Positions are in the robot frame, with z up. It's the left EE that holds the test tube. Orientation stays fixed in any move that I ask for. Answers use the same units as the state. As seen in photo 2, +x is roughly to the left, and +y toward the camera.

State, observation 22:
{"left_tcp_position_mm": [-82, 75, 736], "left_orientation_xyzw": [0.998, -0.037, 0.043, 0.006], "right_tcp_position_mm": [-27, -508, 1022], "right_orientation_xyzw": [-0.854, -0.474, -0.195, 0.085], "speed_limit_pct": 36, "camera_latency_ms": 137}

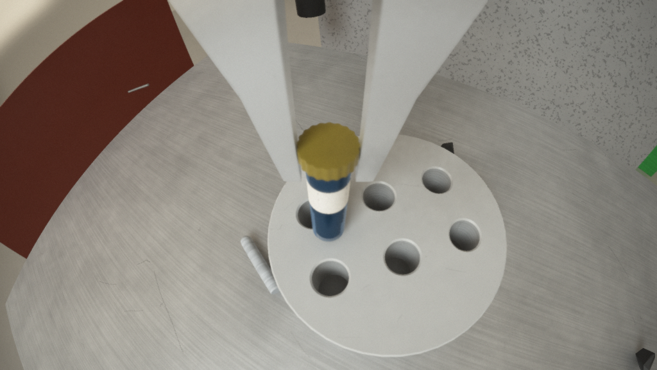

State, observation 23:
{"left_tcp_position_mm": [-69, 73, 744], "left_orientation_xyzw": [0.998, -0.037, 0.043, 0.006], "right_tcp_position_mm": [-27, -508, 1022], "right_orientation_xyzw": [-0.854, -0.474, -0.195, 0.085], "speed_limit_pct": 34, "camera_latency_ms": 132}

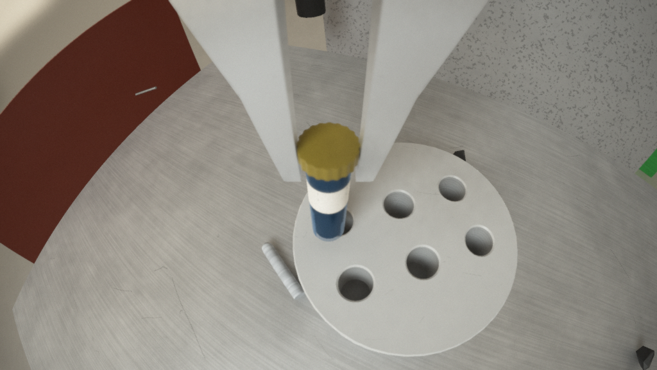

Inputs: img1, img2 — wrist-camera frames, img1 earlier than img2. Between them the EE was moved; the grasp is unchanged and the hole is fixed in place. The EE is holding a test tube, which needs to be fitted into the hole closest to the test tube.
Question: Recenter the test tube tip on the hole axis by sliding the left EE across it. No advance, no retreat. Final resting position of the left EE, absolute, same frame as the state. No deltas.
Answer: [-74, 65, 744]
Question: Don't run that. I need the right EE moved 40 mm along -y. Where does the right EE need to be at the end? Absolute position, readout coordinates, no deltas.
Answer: [-27, -548, 1022]
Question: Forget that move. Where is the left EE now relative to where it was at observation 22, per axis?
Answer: [13, -2, 8]
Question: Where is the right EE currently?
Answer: [-27, -508, 1022]
